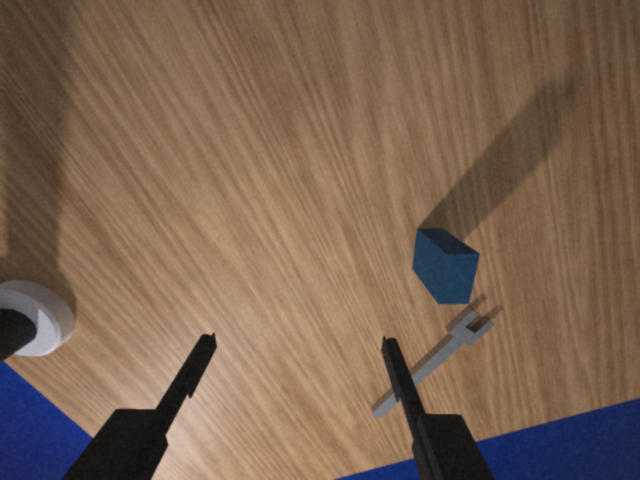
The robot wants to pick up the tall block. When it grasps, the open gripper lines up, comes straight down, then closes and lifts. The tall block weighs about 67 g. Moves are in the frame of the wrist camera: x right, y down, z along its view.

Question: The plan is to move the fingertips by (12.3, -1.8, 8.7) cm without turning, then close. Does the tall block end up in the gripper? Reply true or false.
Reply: false

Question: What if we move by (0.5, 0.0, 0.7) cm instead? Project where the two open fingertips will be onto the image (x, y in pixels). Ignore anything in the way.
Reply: (228, 335) and (386, 338)

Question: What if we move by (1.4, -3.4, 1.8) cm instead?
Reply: (246, 281) and (395, 285)
